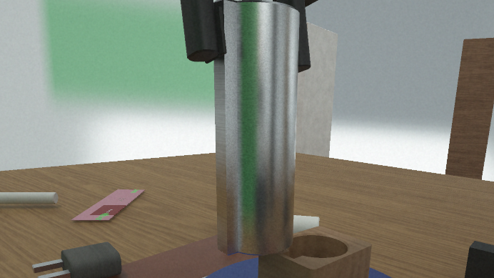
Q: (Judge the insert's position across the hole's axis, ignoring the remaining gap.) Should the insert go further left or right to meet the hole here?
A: right

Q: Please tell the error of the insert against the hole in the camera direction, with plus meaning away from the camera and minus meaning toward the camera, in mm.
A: -9.0 mm

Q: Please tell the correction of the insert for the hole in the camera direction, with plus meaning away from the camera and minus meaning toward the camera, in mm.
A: +9.0 mm

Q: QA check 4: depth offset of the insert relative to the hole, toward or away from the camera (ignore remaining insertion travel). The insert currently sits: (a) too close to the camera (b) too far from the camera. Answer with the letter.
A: a

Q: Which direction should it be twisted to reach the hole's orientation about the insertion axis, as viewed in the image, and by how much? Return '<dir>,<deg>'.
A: counterclockwise,3

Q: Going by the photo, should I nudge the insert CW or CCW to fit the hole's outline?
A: Nudge it 3° CCW.
